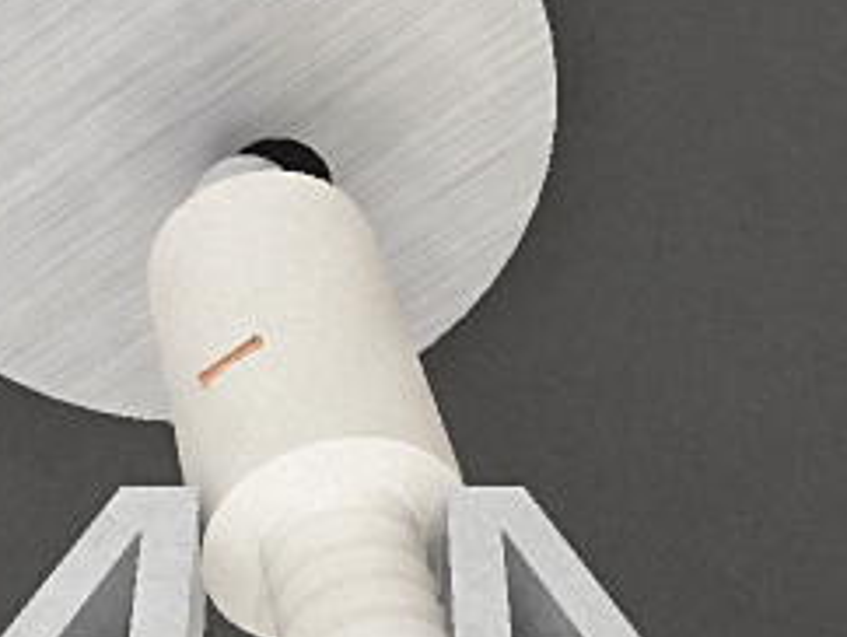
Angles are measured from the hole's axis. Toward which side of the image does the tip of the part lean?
Left
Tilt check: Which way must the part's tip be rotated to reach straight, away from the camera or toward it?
The tip must be rotated 4° away from the camera.
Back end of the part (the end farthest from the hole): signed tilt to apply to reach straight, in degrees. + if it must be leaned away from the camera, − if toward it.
-4°
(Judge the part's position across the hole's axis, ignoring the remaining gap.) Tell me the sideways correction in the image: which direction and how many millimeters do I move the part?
Right, 2.9 mm
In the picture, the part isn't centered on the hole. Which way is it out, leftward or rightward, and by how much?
Leftward, 2.9 mm
